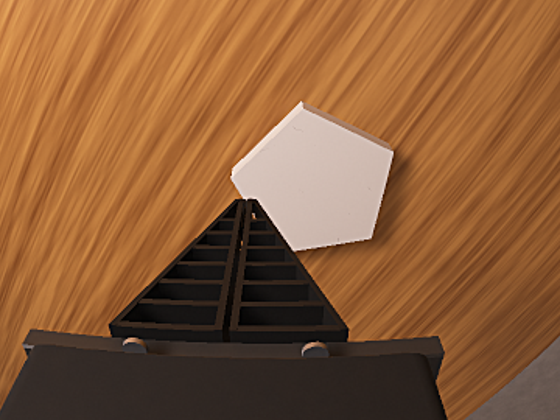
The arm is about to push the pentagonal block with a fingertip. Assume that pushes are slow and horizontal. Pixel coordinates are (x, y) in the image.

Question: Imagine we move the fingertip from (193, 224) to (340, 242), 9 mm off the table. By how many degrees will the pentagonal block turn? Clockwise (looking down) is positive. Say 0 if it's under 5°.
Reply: -37
